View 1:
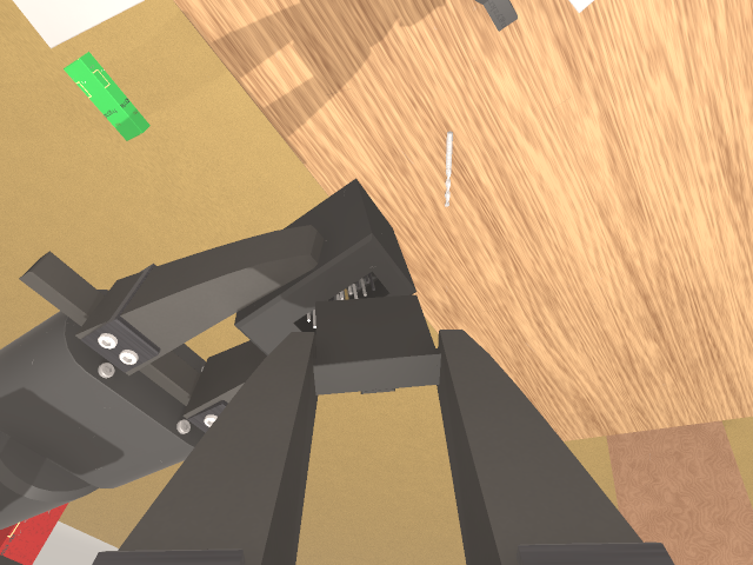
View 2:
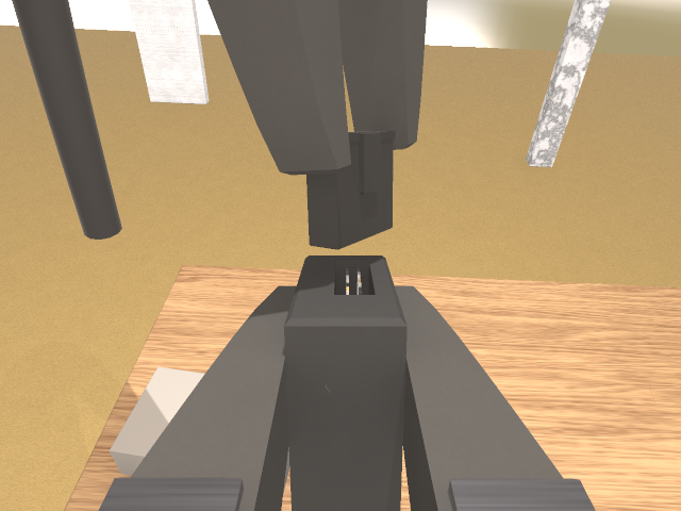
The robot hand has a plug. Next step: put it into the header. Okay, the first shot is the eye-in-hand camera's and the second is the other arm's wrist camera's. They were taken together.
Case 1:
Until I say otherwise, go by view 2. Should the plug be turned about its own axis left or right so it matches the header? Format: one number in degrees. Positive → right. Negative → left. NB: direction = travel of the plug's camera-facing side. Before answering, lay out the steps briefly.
Across its leading end, its midline runs from (340, 234) to (367, 238)
Matched to the header, that would run from (337, 236) to (370, 236)
So it's rolled about 33° left
Answer: 33

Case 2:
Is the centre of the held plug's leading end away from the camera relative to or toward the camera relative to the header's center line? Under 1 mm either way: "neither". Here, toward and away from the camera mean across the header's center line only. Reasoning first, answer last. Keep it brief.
View 2: leading end at (353, 236), header at (353, 275)
View 1: leading end at (366, 310), header at (341, 308)
Let g be the gap along the axis, d the offset away from view 2's camera, and s the offset to the right in view 2
s ≈ 0.1 mm
In view 2 it looks 10.2 mm out along the axis: 0.95 g + 0.31 d = 10.2
In view 1 it looks 6.7 mm across the axis (right is positive): 0.88 d + 0.48 s = 6.7
Solving: g = 8.3 mm, d = 7.6 mm
Answer: away
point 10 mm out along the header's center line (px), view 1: (343, 328)
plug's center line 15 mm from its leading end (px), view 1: (372, 344)
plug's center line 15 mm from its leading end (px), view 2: (353, 178)
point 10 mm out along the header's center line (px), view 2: (353, 236)
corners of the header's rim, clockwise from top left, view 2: (336, 260), (369, 260), (375, 294), (333, 294)
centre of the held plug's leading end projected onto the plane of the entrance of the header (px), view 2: (353, 266)
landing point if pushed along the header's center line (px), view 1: (363, 294)
